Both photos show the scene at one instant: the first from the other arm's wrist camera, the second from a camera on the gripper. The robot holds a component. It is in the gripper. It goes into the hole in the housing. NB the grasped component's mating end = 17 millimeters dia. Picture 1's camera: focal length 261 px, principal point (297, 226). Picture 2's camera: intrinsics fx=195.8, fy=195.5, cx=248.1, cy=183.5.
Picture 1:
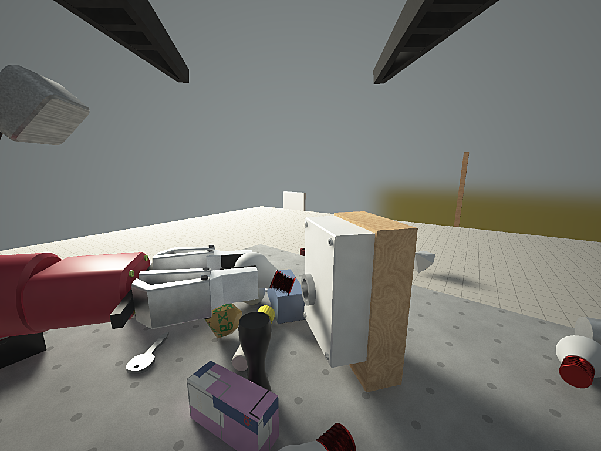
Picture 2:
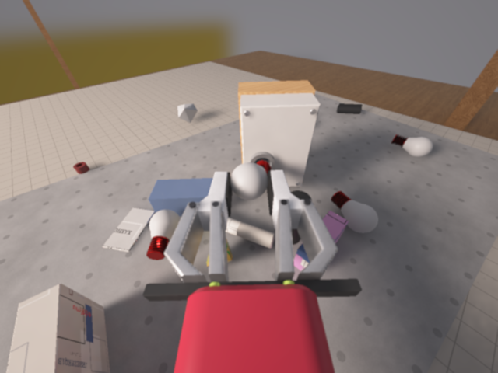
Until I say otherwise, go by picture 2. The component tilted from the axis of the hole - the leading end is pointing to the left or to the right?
right

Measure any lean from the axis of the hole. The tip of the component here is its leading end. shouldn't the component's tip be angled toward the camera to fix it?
yes

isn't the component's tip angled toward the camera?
no

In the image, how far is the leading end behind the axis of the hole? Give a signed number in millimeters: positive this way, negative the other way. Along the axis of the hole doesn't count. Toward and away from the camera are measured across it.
-3.8
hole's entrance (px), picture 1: (305, 289)
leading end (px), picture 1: (292, 286)
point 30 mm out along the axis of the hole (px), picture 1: (269, 293)
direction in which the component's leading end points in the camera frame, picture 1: [0.93, 0.37, -0.08]
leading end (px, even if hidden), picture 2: (263, 168)
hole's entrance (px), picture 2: (262, 164)
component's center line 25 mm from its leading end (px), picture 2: (254, 176)
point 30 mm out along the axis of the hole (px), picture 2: (264, 185)
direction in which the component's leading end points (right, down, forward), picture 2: [0.38, -0.35, 0.85]
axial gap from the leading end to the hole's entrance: 11.0 mm
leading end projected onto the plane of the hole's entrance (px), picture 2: (262, 161)
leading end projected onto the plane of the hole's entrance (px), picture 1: (305, 285)

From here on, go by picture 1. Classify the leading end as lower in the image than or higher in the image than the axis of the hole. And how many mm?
higher, 3.4 mm

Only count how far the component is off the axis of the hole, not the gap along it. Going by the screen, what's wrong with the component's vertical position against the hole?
It's high

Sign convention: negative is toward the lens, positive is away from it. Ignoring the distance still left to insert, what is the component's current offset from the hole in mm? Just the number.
-1.7
